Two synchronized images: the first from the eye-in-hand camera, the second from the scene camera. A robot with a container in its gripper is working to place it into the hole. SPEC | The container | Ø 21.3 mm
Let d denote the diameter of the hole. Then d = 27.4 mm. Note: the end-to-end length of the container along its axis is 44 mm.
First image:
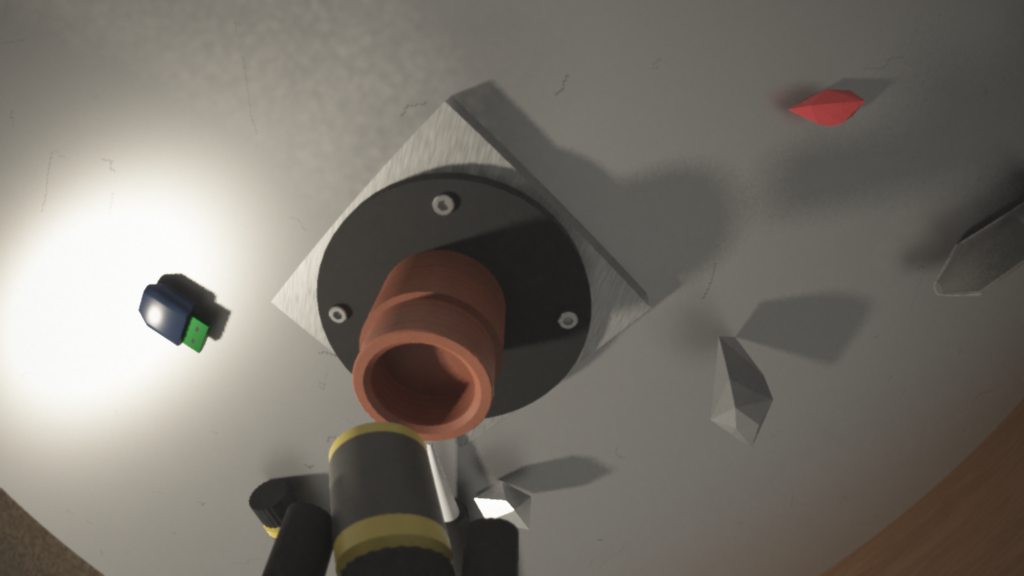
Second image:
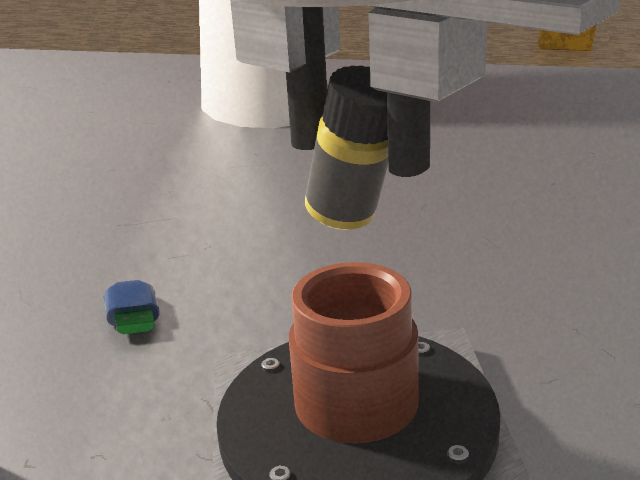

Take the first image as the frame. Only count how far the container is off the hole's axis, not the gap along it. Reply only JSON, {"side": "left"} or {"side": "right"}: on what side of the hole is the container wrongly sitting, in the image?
{"side": "left"}
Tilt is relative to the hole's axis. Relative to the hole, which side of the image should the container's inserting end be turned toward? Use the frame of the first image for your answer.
Right
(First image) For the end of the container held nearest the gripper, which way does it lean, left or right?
right
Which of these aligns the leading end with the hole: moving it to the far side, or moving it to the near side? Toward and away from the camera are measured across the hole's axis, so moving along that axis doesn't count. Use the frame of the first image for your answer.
Far side
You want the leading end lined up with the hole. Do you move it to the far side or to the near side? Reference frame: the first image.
Far side
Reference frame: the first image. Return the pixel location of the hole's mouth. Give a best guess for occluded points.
[421, 390]
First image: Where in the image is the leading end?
[377, 451]
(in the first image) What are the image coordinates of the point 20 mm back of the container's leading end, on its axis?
[388, 525]
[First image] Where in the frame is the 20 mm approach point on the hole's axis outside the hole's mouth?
[407, 446]
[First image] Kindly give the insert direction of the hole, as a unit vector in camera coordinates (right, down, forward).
[0.02, -0.48, 0.88]
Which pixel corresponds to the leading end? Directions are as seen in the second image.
[339, 210]
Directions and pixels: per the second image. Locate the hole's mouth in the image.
[351, 291]
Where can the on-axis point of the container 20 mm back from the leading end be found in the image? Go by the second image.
[351, 156]
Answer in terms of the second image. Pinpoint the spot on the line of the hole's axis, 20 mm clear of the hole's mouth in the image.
[348, 234]
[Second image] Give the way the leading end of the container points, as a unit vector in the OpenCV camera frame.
[-0.16, 0.75, 0.65]
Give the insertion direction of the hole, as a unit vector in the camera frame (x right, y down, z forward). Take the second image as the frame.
[0.06, 0.88, 0.48]
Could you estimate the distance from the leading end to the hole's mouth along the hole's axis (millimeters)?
25.0
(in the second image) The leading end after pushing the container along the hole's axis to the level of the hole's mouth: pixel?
[342, 282]
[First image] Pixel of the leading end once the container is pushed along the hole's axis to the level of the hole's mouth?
[398, 381]
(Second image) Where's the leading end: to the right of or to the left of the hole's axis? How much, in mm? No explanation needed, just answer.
2.5 mm left
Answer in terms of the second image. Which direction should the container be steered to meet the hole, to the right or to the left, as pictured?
It should be steered to the right.
